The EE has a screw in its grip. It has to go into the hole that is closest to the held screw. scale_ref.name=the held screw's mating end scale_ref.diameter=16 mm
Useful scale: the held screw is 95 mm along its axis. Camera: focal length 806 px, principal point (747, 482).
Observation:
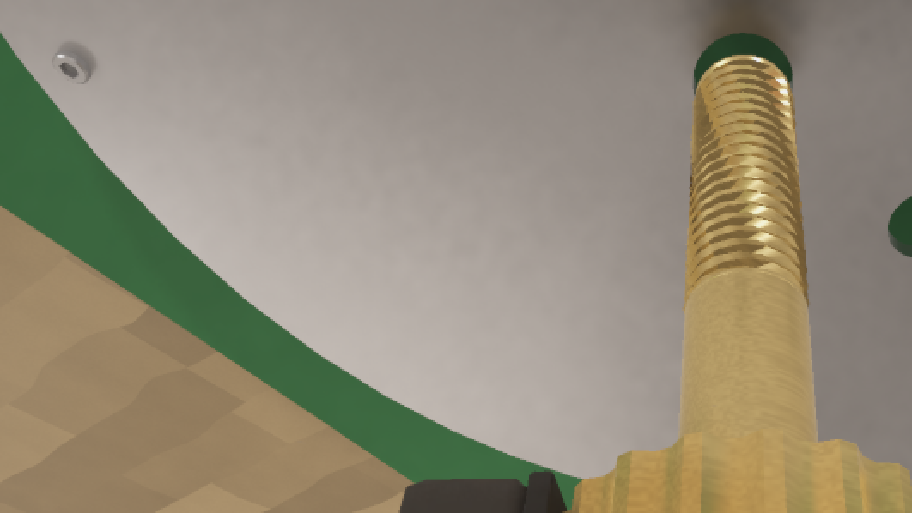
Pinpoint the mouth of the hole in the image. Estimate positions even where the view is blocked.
(743, 84)
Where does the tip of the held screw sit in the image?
(743, 101)
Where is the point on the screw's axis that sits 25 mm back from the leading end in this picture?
(745, 202)
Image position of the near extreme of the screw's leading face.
(743, 55)
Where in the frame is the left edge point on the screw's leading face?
(697, 102)
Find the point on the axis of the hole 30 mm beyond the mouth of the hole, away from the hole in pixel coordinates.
(744, 202)
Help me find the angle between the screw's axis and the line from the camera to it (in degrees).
31
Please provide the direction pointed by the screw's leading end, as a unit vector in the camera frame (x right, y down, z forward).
[-0.01, -0.83, 0.56]
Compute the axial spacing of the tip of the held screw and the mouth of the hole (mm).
5.0
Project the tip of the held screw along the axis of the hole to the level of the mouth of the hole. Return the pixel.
(743, 84)
